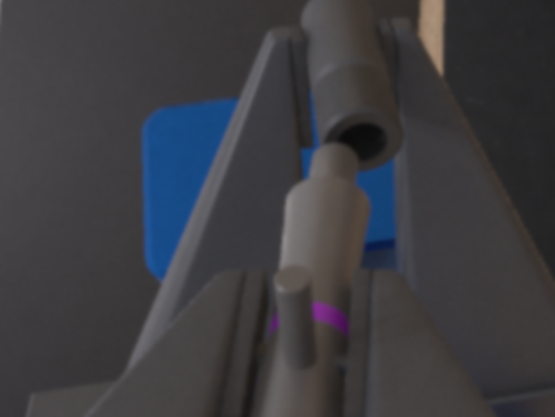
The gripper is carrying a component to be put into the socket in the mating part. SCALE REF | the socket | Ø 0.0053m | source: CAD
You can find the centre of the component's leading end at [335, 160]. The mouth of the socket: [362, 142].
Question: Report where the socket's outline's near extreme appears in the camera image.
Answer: [359, 123]
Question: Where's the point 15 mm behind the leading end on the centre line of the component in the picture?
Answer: [319, 271]
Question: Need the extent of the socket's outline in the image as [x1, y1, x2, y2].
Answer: [336, 122, 387, 162]
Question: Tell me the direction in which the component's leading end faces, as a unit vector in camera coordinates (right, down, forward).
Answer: [-0.02, -0.60, 0.80]
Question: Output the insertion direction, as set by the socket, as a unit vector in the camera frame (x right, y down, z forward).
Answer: [-0.22, -0.60, 0.77]
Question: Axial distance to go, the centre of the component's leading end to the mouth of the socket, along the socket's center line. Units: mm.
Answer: 1.1 mm
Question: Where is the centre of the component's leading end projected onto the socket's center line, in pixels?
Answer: [363, 149]
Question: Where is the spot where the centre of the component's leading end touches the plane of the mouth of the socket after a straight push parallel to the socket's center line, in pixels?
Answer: [334, 153]
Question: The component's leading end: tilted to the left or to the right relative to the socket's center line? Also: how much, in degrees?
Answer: Right, 11 degrees
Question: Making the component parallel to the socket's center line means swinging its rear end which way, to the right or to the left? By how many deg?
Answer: Right, 11 degrees
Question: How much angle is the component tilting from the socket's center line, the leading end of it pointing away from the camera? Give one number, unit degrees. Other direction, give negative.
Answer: 2
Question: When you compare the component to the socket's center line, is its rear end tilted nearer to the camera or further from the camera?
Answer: Nearer
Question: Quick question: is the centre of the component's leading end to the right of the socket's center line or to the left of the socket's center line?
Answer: Left
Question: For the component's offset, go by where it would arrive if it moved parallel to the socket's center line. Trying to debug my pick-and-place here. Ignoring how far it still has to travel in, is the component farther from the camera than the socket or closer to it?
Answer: Farther
